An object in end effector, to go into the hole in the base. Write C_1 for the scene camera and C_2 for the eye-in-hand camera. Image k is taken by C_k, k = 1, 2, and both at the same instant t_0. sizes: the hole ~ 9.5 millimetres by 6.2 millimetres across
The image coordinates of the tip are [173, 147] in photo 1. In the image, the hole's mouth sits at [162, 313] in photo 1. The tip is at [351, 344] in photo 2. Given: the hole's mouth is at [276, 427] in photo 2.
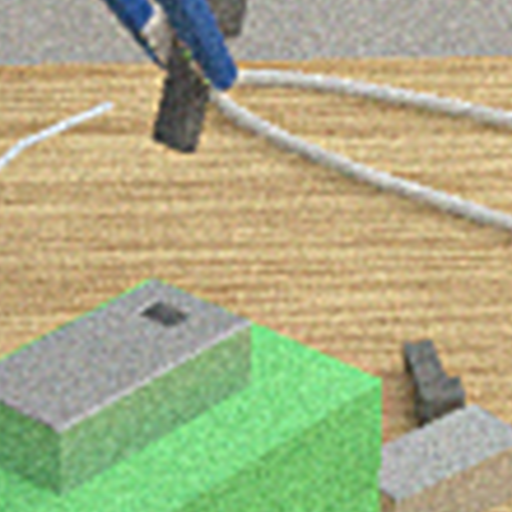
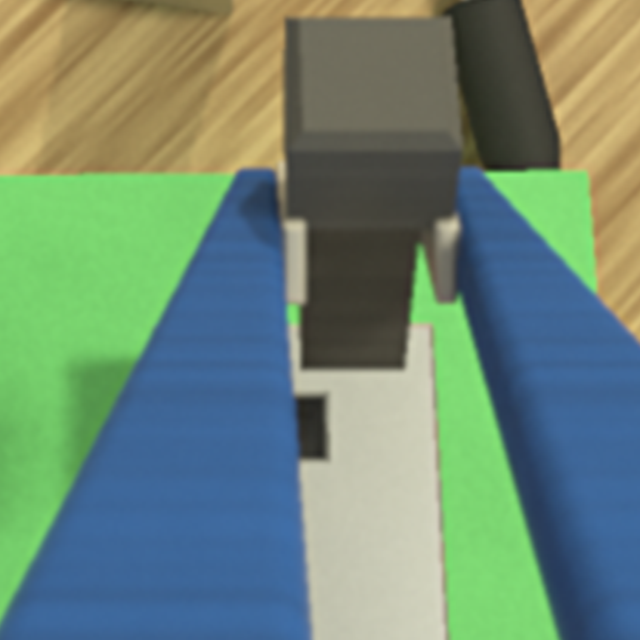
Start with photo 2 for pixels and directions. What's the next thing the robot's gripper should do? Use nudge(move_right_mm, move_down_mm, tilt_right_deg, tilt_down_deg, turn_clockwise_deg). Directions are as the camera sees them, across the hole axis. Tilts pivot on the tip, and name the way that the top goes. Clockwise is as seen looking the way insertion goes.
nudge(-3.6, 0.3, 2, 20, -1)

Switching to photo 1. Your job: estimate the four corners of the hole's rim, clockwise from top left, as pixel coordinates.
[135, 311], [156, 300], [189, 315], [169, 327]

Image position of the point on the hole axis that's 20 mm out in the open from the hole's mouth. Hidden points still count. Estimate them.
[161, 229]

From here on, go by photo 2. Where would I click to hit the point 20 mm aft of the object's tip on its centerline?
[362, 200]

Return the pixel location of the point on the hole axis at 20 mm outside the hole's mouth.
[289, 391]

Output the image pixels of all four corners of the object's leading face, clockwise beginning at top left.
[298, 317], [401, 317], [405, 371], [299, 372]

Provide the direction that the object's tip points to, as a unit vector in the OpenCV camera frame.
[0.01, 0.65, 0.76]

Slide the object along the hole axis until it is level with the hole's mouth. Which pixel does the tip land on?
[314, 424]

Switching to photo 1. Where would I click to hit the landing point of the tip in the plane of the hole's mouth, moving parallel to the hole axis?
[176, 319]

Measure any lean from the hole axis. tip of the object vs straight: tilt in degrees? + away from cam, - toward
-16°

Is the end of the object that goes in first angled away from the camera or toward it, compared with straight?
toward

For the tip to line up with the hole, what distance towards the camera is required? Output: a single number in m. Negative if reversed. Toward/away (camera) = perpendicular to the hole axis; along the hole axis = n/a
-0.0024

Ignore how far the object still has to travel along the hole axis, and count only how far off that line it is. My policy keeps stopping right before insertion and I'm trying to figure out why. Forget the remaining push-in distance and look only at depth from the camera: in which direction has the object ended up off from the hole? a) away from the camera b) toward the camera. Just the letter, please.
b
